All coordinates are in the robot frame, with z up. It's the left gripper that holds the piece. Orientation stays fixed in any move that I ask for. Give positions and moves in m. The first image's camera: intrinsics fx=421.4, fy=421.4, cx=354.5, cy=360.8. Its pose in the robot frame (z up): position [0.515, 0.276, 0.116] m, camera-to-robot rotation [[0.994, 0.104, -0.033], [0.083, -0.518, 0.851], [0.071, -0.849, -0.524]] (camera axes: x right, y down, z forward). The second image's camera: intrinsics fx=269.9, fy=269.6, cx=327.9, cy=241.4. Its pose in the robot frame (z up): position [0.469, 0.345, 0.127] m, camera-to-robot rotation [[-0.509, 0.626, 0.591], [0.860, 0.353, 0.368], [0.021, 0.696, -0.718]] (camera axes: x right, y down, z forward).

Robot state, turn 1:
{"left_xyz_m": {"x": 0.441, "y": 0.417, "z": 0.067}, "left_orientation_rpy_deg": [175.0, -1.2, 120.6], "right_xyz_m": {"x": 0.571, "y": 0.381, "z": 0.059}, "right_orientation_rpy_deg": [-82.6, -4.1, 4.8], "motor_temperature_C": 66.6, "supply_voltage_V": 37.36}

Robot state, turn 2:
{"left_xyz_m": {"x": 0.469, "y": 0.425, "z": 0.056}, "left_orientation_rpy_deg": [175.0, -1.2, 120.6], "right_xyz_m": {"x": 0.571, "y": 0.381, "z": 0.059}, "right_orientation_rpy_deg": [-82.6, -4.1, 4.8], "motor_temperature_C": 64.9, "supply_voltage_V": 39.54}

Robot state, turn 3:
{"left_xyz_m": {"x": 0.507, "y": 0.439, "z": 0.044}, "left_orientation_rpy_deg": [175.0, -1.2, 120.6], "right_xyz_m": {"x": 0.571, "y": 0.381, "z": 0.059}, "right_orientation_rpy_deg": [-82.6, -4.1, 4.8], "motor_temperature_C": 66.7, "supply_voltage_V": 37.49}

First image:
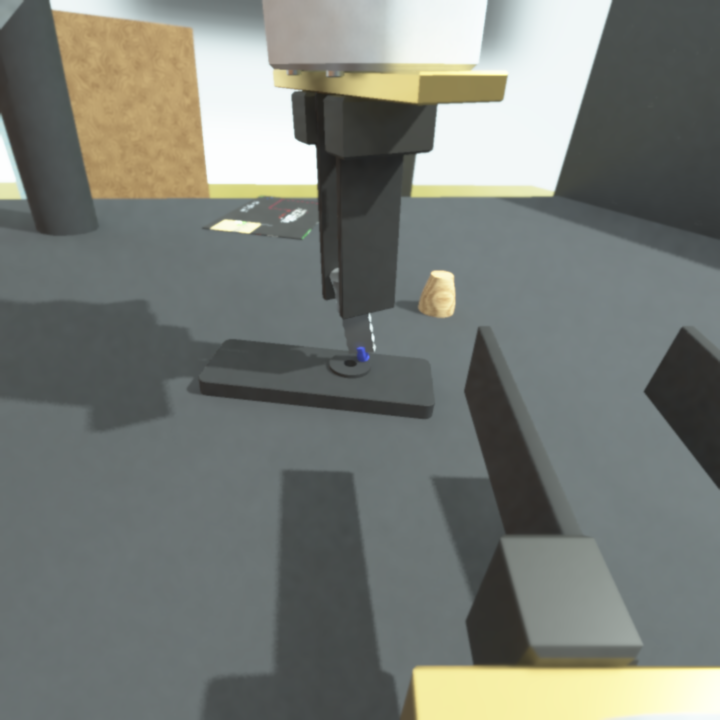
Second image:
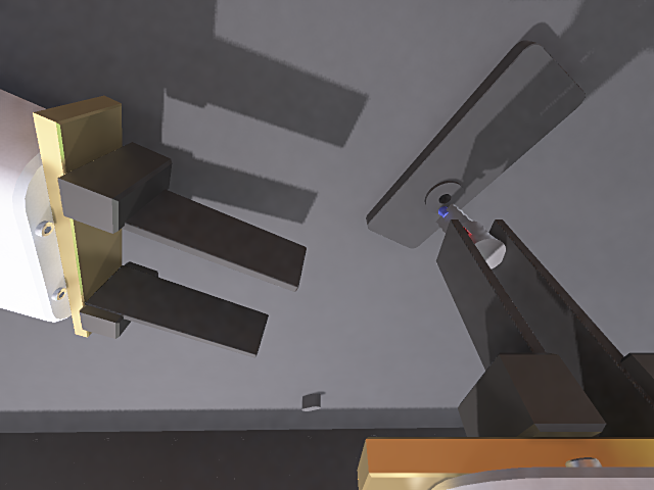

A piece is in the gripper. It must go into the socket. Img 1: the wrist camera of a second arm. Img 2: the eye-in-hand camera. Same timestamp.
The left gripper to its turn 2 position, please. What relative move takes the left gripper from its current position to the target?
{"x": -0.038, "y": -0.014, "z": 0.012}
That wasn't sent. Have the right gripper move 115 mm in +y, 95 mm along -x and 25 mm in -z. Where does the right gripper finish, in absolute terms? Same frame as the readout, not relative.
{"x": 0.476, "y": 0.496, "z": 0.034}
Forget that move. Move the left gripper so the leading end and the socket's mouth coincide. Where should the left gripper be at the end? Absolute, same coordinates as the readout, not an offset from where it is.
{"x": 0.501, "y": 0.435, "z": 0.043}
